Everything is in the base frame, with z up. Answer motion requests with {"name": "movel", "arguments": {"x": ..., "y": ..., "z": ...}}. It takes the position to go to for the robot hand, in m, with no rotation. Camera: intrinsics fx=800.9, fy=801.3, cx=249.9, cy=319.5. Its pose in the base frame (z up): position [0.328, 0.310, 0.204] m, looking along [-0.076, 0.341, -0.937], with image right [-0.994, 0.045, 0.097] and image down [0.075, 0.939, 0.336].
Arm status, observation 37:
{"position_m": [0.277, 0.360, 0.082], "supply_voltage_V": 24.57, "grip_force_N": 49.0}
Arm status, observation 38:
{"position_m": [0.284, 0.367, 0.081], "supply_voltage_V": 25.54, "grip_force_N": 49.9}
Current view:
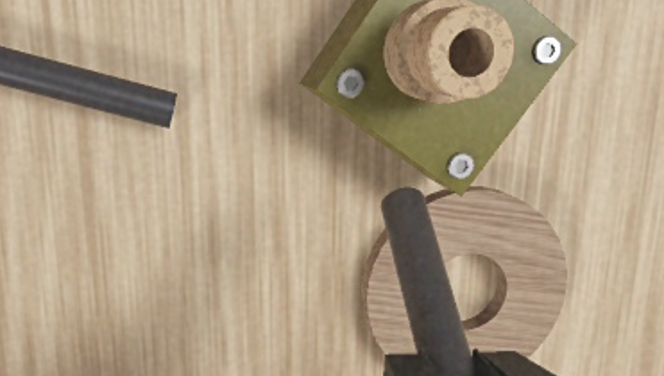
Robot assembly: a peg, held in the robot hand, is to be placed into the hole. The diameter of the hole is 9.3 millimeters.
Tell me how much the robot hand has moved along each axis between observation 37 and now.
[0.007, 0.007, -0.001]
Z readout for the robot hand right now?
0.081 m
